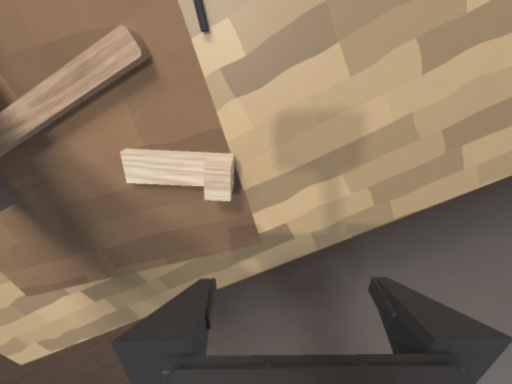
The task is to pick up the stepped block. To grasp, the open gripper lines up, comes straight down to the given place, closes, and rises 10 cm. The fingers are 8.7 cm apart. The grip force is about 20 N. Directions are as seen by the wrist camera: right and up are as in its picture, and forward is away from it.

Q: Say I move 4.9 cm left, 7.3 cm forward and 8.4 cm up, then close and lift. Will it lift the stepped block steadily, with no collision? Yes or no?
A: Yes
